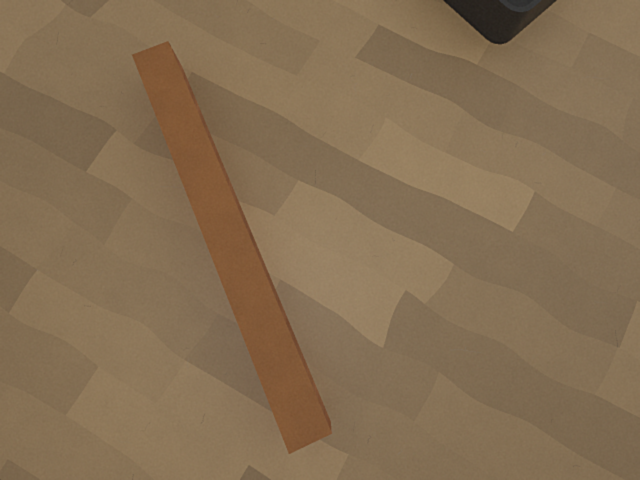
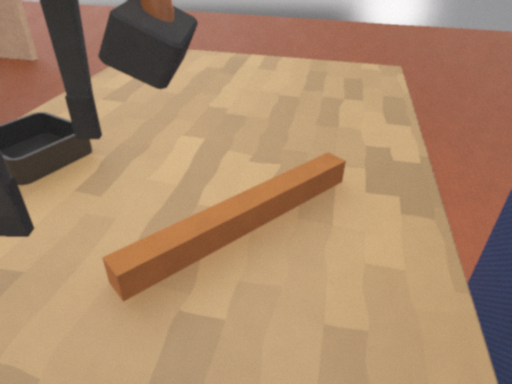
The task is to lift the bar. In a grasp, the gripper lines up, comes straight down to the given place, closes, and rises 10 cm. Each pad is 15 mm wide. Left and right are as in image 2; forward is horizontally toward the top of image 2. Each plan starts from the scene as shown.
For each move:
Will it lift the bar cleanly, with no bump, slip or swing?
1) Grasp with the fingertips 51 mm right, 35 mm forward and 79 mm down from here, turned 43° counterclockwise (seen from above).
No
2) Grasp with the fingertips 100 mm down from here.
No
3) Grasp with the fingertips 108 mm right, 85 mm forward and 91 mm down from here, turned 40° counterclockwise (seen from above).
Yes
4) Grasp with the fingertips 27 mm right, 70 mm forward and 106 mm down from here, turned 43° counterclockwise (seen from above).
No
